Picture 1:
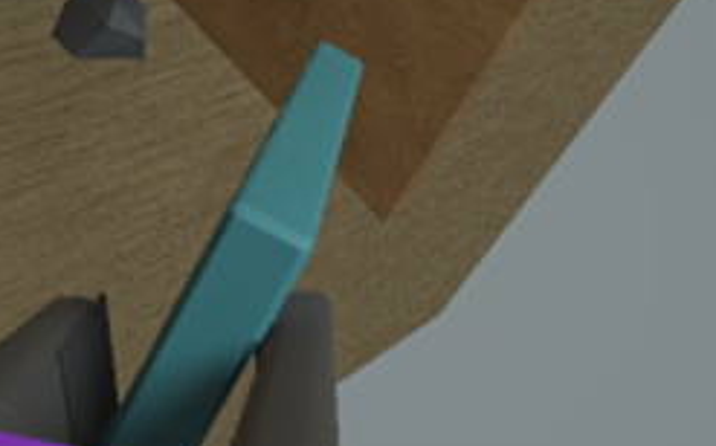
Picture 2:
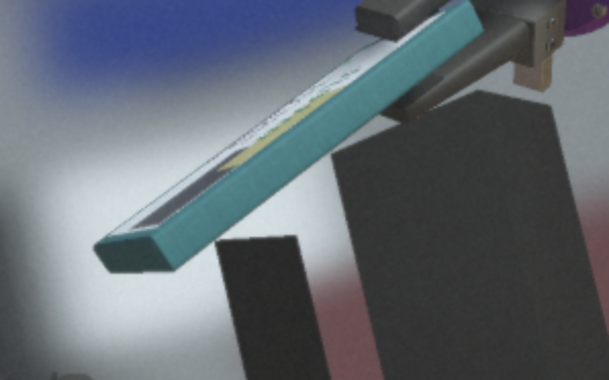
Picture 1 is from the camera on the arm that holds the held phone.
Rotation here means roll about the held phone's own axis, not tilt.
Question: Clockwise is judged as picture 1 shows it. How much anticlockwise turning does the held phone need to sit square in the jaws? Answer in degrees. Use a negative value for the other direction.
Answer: +31
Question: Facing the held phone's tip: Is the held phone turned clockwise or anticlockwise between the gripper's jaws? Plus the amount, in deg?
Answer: 31 degrees anticlockwise
